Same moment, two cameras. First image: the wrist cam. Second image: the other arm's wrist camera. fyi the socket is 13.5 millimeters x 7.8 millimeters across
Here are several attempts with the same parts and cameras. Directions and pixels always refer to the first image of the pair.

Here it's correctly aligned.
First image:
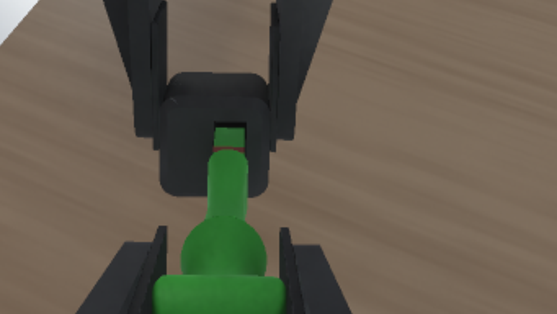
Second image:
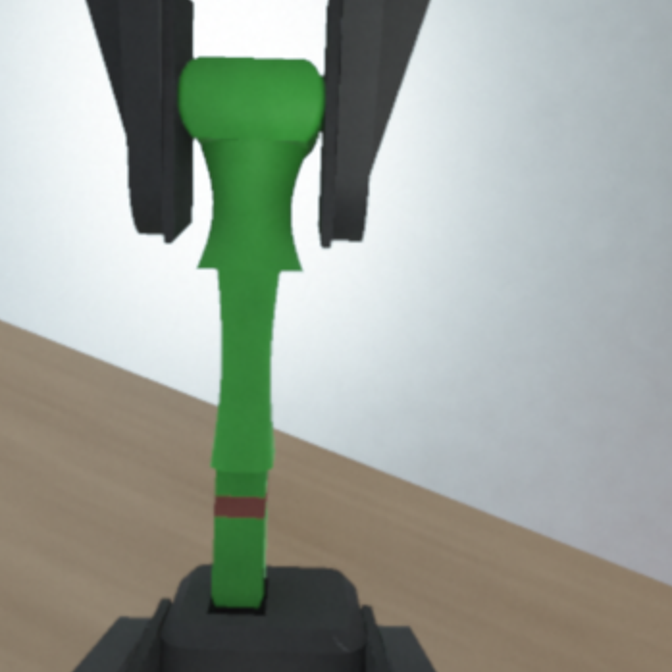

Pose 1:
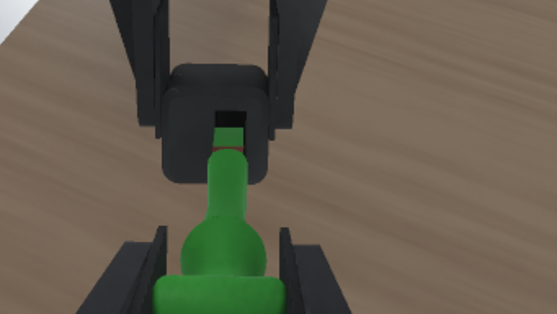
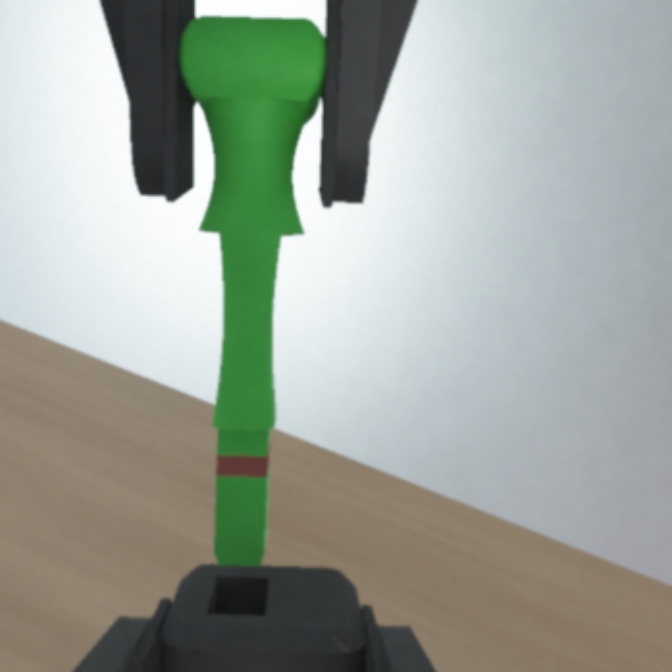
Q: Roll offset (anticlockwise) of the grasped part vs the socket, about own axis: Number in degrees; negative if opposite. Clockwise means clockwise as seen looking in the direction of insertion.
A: 0

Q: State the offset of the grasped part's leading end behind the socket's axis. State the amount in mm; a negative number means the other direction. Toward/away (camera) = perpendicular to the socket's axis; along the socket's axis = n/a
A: 0

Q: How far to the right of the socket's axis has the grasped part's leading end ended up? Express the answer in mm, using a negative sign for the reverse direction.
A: 0

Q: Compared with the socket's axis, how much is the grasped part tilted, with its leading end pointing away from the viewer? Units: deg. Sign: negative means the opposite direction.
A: 0
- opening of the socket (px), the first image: (230, 136)
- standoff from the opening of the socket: 6 mm

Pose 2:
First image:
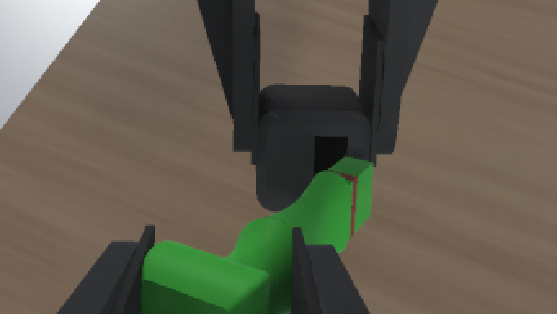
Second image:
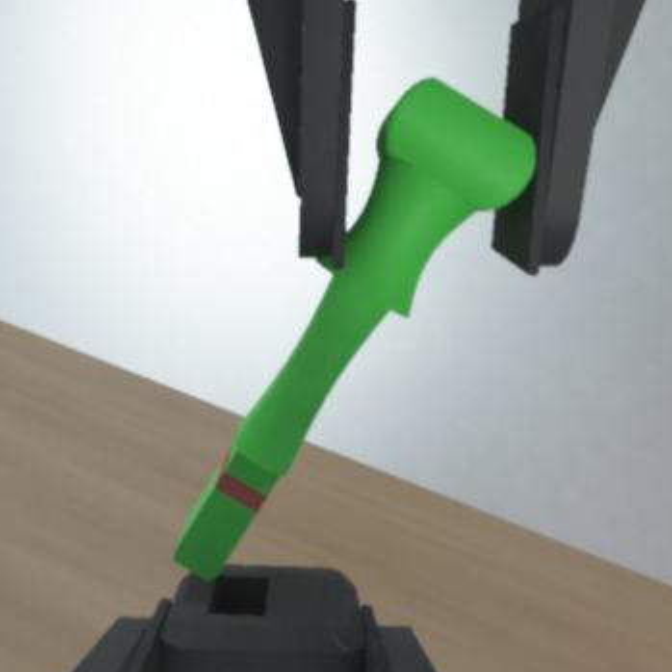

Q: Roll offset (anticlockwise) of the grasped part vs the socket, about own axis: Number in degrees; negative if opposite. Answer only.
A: 0

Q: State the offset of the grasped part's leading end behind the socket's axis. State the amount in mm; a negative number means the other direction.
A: 5

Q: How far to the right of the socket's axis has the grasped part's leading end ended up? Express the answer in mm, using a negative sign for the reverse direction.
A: 5

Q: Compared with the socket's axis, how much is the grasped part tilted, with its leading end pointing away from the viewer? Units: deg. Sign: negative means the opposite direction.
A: 16
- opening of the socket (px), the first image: (330, 163)
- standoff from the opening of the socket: 5 mm
